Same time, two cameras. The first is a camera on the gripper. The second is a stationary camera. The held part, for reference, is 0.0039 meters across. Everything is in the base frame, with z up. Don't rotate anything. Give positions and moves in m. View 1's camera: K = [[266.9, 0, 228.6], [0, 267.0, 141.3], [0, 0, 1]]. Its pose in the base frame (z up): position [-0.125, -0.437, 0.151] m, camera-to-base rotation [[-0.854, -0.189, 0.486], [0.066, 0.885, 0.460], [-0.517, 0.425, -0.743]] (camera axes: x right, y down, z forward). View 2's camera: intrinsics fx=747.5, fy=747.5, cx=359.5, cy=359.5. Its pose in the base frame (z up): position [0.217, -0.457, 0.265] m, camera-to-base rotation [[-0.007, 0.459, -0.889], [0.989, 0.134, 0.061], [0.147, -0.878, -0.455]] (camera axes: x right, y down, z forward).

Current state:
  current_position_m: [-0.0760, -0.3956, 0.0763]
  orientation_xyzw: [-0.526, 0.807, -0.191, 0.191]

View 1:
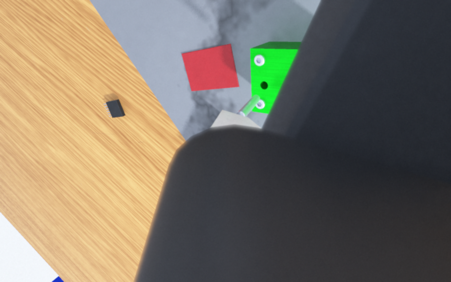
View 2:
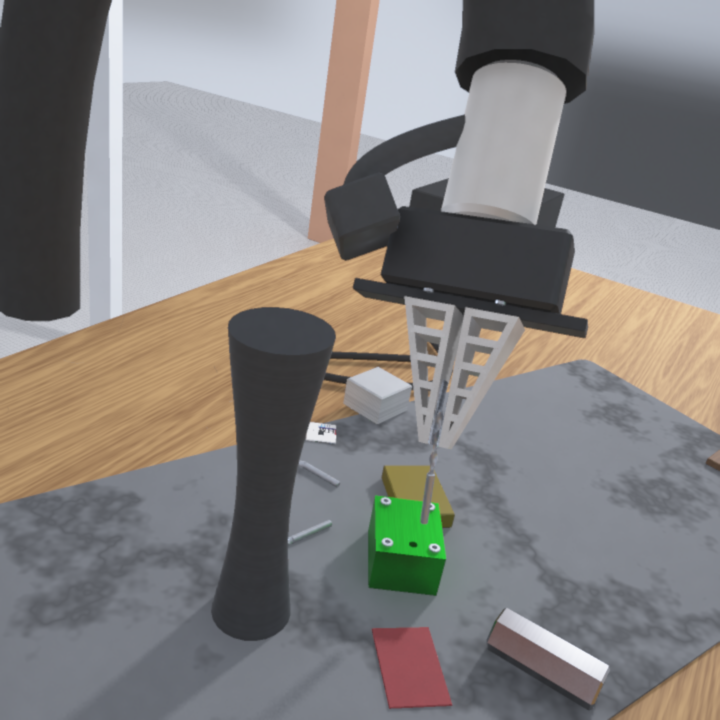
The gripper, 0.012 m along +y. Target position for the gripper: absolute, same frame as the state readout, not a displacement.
[-0.0760, -0.3836, 0.0763]
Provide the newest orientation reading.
[-0.526, 0.807, -0.191, 0.191]
